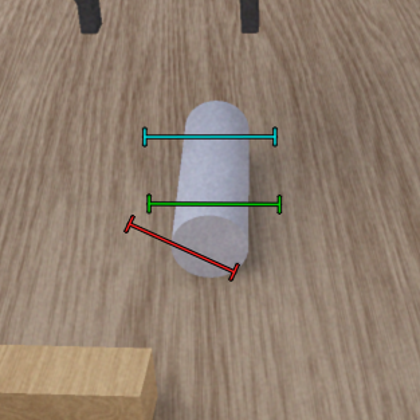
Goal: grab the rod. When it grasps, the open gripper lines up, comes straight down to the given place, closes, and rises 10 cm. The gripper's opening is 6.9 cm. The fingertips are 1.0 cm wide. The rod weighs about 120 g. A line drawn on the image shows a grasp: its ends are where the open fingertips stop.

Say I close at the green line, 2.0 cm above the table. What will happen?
It's held firmly, and lifts cleanly.
